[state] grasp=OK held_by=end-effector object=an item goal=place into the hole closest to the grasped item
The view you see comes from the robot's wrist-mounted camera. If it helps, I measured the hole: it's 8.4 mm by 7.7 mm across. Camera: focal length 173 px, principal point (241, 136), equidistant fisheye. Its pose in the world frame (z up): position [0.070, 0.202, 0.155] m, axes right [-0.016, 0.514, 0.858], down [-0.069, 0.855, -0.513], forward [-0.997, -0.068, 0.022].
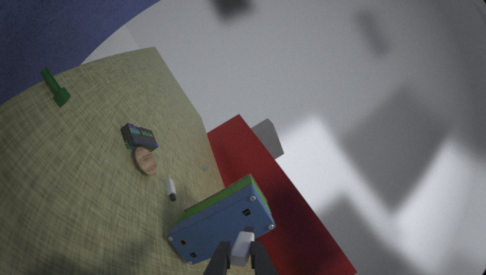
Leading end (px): (249, 229)
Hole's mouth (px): (246, 212)
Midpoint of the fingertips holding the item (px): (240, 248)
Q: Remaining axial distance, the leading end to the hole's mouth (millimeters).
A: Unclear from this far: probably 31 to 52 mm. A closer look would settle it.
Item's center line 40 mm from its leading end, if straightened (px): (252, 254)
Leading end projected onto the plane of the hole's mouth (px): (248, 212)
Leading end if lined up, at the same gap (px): (247, 229)
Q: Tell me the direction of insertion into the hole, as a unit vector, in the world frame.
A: [-1.00, -0.02, 0.00]
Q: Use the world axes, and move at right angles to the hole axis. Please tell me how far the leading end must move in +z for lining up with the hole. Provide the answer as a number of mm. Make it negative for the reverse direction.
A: -1.7
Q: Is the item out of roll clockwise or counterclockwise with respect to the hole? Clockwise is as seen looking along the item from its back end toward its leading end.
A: Clockwise
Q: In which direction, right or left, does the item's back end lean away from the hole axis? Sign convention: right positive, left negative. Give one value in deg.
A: -15
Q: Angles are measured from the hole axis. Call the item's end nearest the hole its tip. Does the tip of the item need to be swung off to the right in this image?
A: No.
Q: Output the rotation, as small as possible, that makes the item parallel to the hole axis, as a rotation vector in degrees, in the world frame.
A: [0, -16, 0]
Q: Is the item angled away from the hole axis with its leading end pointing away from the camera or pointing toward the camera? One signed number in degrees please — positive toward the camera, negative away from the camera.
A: 7
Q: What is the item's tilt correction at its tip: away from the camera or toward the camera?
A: The tip needs 7° away from the camera.
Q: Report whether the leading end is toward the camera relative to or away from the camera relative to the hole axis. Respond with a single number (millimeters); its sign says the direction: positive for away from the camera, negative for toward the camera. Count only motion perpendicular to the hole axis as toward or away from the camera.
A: -0.1
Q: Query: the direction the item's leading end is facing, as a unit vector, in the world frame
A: [-0.96, -0.02, 0.28]
